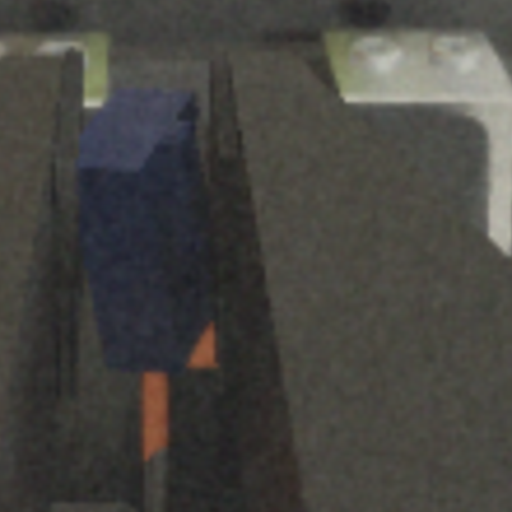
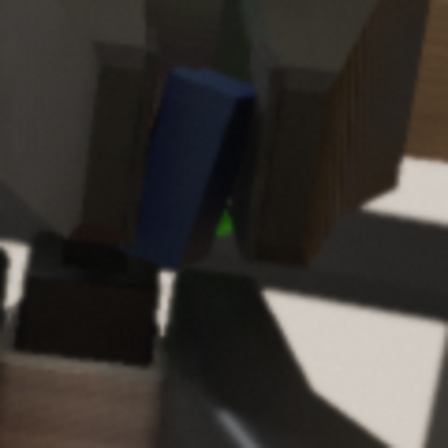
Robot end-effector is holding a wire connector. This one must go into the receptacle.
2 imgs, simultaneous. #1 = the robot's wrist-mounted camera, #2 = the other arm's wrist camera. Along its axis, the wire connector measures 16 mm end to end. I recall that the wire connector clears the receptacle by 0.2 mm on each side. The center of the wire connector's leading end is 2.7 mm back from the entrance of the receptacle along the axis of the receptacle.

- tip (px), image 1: (169, 333)
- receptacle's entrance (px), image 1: (260, 437)
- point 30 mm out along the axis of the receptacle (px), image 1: (267, 5)
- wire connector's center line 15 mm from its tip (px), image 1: (129, 136)
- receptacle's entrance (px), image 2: (94, 256)
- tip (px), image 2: (163, 255)
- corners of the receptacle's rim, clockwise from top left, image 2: (63, 240), (125, 248), (126, 273), (60, 265)
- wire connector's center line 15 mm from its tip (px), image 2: (218, 90)
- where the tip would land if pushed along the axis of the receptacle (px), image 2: (159, 285)
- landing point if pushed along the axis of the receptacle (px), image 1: (169, 367)
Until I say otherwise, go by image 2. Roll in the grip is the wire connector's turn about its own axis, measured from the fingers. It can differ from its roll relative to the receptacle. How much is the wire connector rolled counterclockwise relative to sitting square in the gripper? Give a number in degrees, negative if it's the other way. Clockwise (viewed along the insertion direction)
-22
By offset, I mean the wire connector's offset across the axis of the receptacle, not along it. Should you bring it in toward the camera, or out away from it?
Out away from it
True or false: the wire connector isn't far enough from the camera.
True
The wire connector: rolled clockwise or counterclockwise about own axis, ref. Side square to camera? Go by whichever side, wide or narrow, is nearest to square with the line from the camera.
clockwise
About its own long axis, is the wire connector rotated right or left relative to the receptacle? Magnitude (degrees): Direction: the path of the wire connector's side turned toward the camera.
left, 22°
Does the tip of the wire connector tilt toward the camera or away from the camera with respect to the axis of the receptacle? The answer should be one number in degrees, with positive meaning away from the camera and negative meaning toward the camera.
1
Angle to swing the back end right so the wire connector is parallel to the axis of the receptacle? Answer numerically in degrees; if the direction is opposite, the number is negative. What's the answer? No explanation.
-10
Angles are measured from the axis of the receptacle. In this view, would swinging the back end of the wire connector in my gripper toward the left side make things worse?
No
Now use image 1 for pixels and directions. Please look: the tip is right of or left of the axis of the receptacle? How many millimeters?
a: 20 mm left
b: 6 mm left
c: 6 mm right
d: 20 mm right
b
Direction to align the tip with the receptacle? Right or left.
right
